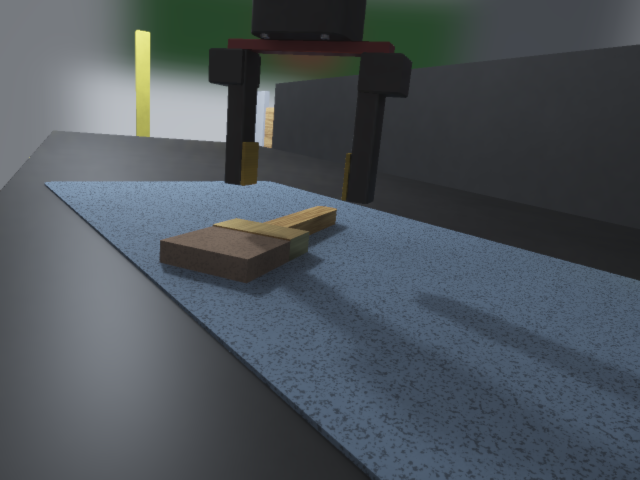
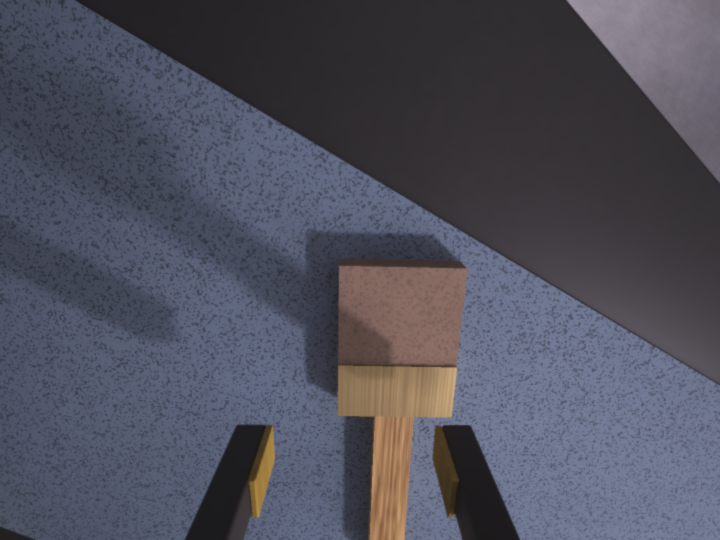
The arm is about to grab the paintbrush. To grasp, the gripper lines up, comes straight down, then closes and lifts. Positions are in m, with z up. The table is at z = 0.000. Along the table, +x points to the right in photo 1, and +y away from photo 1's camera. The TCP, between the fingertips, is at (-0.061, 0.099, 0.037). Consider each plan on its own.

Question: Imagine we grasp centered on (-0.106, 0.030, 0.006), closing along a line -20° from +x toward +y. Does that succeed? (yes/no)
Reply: no

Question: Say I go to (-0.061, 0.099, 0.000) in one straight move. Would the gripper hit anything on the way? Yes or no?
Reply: Yes

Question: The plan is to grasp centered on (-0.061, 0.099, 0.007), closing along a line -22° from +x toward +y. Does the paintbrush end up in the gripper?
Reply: No

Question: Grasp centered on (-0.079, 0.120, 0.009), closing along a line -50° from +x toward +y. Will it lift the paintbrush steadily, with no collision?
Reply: No.

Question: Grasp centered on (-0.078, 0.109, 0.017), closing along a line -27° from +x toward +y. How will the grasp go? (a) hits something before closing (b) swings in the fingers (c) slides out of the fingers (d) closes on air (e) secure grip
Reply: d
